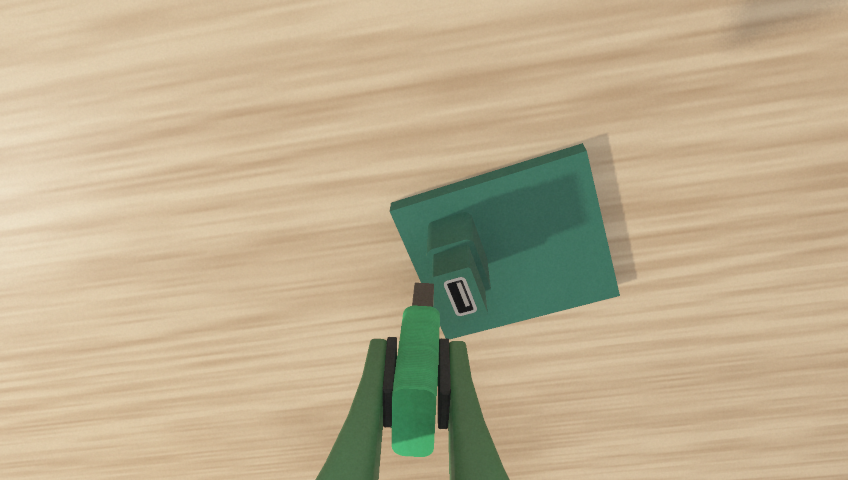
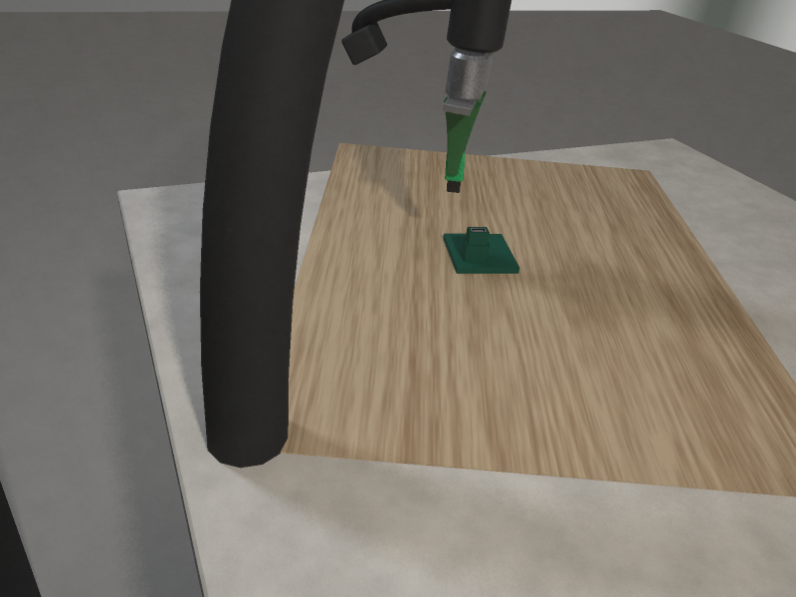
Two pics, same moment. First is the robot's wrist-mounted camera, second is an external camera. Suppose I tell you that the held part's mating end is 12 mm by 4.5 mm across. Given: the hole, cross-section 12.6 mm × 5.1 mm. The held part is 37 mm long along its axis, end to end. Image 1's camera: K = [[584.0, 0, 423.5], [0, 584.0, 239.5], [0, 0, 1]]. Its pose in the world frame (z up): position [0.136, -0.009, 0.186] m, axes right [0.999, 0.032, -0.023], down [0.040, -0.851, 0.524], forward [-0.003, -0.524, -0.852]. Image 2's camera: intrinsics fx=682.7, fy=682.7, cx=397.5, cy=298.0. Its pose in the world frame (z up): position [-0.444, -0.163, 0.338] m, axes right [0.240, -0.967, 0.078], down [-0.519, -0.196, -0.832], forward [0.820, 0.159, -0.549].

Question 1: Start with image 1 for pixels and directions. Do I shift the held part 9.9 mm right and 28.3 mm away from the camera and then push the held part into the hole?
No. Swing the held part's tail end 3.1° away from the camera, pivoting on its tip. Turn it 21.3° counterclockwise, as seen from its tail end. Then make that move, and push it straight in.
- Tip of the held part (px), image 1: (423, 304)
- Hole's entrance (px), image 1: (460, 296)
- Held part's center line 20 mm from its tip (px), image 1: (418, 361)
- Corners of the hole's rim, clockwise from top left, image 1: (446, 283), (462, 279), (474, 309), (459, 313)
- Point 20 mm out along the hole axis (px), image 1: (462, 339)
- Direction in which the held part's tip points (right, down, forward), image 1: [0.05, -0.48, 0.88]
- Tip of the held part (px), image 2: (453, 191)
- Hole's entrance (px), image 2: (478, 229)
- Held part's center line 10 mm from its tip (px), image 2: (453, 181)
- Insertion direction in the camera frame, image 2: [-0.08, 0.83, 0.55]
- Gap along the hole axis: 40.0 mm
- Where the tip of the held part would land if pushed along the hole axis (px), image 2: (448, 229)
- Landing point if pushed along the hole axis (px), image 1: (426, 219)
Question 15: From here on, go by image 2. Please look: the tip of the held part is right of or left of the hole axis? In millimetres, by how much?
28.6 mm left
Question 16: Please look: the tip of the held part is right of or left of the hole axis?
Left
